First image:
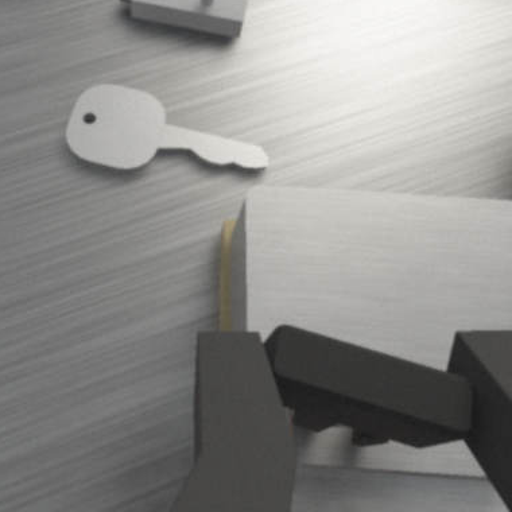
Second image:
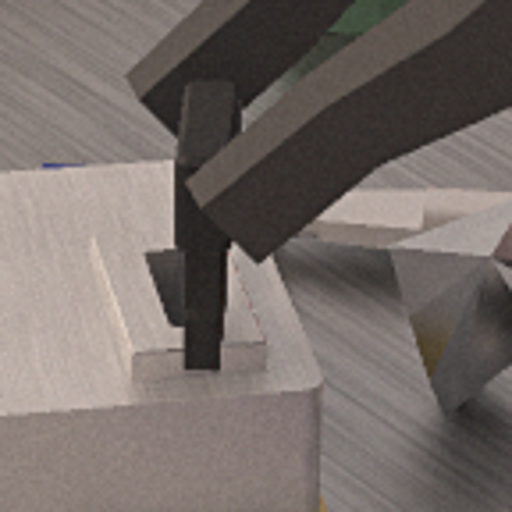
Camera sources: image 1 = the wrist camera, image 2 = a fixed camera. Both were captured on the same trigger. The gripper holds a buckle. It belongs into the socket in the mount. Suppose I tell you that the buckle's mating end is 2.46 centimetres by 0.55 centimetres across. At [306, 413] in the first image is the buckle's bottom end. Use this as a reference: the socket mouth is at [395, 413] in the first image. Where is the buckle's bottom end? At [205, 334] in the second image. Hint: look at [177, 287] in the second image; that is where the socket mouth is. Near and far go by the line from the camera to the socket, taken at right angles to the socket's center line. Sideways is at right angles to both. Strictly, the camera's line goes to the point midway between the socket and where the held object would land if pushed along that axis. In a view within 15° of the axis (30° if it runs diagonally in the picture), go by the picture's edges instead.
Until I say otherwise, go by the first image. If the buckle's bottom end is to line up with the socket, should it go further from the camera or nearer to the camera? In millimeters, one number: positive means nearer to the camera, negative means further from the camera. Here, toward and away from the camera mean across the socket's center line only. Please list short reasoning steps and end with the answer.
The first image: leading end at [306, 413], socket at [395, 413]
The second image: leading end at [205, 334], socket at [177, 287]
Let g be the gap along the axis, d the offset away from the first image's camera, and s the offset downward in the first image
s ≈ -5.9 mm
In the first image it looks -14.6 mm out along the axis: 0.39 g + 0.92 d + 0.05 s = -14.6
In the second image it looks -7.1 mm out along the axis: 0.89 g + 0.38 d + 0.27 s = -7.1
Solving: g = 0.6 mm, d = -15.8 mm
Answer: -15.8
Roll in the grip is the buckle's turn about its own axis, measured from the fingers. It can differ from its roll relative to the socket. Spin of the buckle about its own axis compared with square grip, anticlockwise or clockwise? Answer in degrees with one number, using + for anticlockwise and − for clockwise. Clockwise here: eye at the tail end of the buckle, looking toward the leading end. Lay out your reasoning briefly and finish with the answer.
Across its leading end, its midline runs from [304, 428] to [309, 399]
Square in the fingers, that would run from [308, 429] to [304, 398]
So it's rolled about 17° clockwise
Answer: -17
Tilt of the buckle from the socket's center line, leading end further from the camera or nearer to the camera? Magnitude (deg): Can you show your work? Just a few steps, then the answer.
Leading end at [306, 413]
30 mm back along its center line: [358, 386]
If it were straight, that would be at [358, 386]
The difference has a component of 0.0 px nearer to the camera
At about 6.56 px/mm, that's 0.0 / 6.56 = 0.0 mm
Its tail end leans asin(0.0 / 30) = 0° that way
Answer: 0°
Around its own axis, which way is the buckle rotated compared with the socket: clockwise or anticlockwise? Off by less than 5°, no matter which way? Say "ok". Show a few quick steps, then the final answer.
Across its leading end, its midline runs from [304, 428] to [309, 399]
Matched to the socket, that would run from [307, 429] to [305, 398]
So it's rolled about 13° clockwise
Answer: Clockwise
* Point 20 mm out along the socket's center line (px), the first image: [442, 396]
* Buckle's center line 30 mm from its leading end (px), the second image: [208, 154]
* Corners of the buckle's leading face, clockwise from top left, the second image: [191, 300], [227, 301], [219, 370], [182, 369]
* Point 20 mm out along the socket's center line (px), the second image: [179, 169]
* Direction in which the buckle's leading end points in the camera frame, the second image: [-0.04, 0.93, 0.36]
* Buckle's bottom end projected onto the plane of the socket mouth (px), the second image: [205, 337]
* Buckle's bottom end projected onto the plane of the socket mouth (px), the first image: [306, 414]
